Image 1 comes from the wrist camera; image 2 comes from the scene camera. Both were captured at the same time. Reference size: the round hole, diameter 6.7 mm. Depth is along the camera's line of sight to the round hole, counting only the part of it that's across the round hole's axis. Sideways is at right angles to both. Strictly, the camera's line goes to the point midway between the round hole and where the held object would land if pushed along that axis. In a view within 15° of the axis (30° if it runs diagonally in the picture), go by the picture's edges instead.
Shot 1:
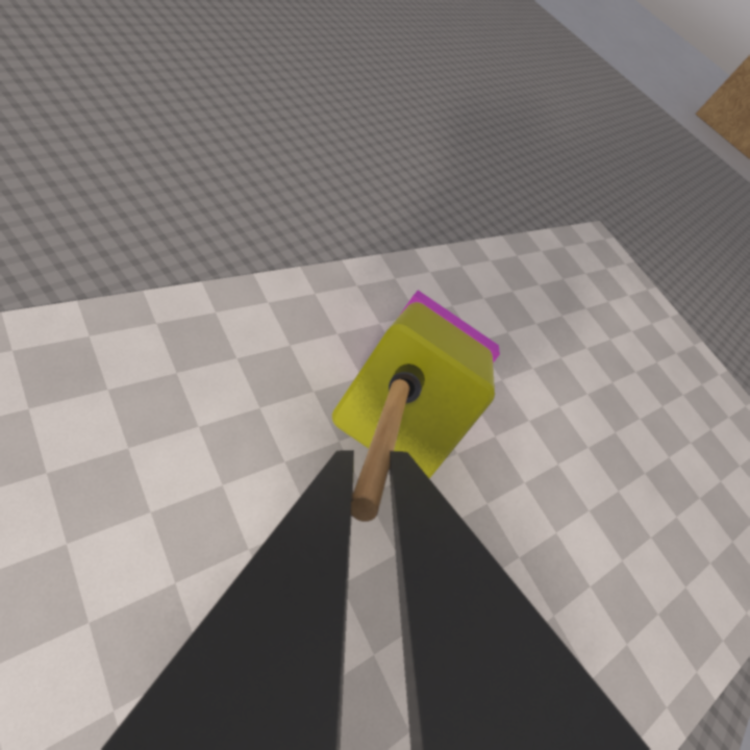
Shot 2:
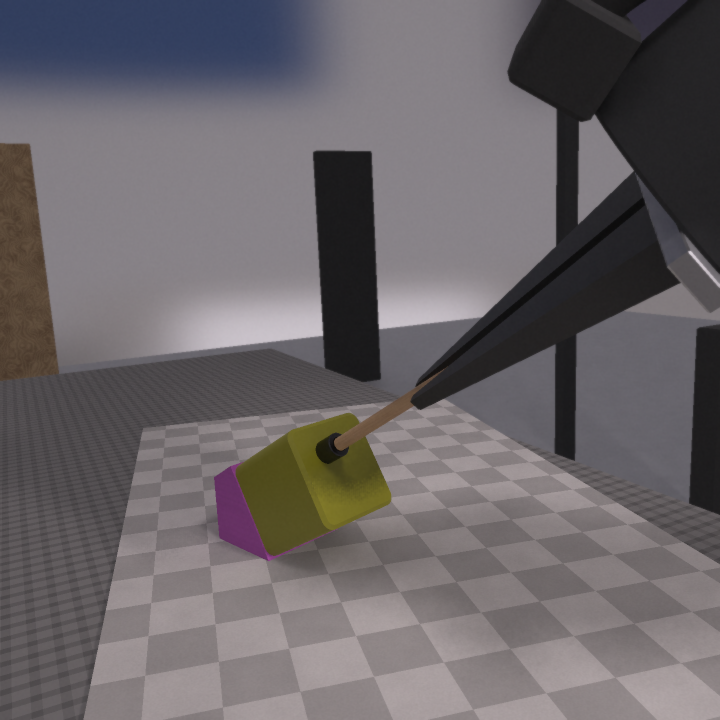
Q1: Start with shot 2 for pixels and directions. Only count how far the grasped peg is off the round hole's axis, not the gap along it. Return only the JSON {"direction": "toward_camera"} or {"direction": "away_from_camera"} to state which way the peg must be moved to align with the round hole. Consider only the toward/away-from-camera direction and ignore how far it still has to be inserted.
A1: {"direction": "away_from_camera"}

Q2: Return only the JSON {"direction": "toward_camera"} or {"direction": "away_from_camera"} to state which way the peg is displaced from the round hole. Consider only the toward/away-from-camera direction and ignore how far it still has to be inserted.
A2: {"direction": "toward_camera"}

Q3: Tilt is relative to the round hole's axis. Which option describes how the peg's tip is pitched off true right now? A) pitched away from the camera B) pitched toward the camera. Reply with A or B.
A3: B

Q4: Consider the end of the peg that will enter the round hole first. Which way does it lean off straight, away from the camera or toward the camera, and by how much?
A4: Toward the camera, 3°
